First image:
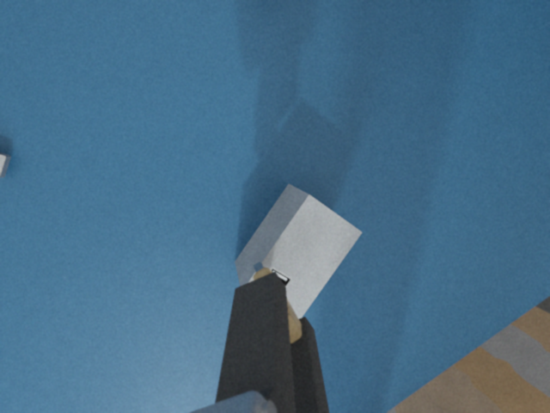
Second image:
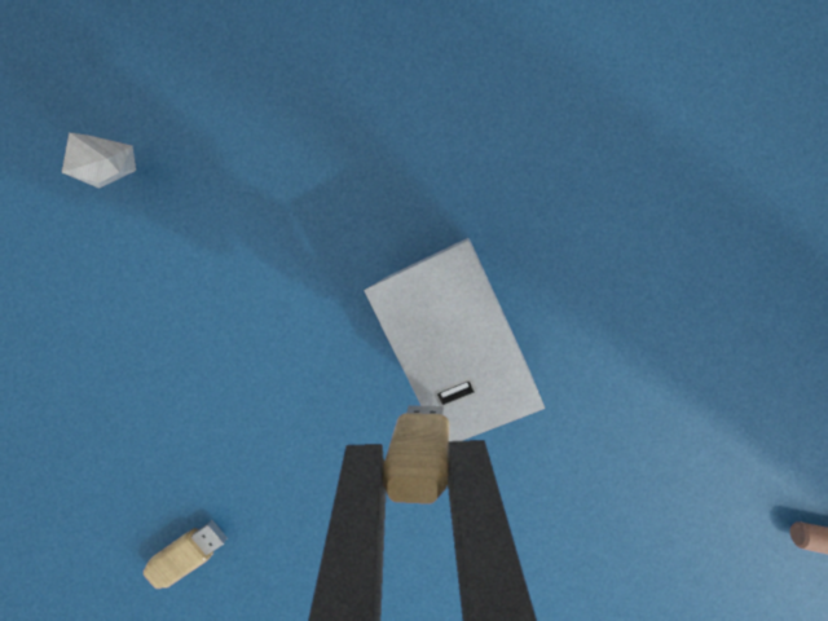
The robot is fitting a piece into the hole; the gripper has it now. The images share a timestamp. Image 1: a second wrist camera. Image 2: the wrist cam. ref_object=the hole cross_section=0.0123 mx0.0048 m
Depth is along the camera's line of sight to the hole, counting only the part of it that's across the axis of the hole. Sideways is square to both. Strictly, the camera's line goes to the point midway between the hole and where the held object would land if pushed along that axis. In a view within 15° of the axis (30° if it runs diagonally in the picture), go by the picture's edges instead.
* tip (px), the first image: (262, 272)
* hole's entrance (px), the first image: (279, 277)
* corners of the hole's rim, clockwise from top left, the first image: (272, 268), (290, 279), (285, 286), (267, 276)
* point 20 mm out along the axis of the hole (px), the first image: (288, 296)
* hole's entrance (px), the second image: (455, 393)
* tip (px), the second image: (425, 411)
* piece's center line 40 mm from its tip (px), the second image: (415, 473)
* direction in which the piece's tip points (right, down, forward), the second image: [0.09, -0.17, 0.98]
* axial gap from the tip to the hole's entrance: 0.4 cm
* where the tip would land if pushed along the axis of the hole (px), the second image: (426, 407)
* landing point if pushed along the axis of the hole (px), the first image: (261, 268)

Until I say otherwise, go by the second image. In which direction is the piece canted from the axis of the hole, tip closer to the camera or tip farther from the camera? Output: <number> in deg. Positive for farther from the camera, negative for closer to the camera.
+1

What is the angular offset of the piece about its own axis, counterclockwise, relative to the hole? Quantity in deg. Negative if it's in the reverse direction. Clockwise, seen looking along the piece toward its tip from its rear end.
-25

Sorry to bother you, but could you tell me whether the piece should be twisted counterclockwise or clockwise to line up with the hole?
Counterclockwise

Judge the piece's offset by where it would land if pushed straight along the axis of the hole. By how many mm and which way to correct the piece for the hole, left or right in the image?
9 mm right

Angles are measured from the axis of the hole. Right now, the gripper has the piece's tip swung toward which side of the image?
Left

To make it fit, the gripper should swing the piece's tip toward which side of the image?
Right

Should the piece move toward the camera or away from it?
toward

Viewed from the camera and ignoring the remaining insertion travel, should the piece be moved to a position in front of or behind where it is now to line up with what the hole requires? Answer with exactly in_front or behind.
in_front
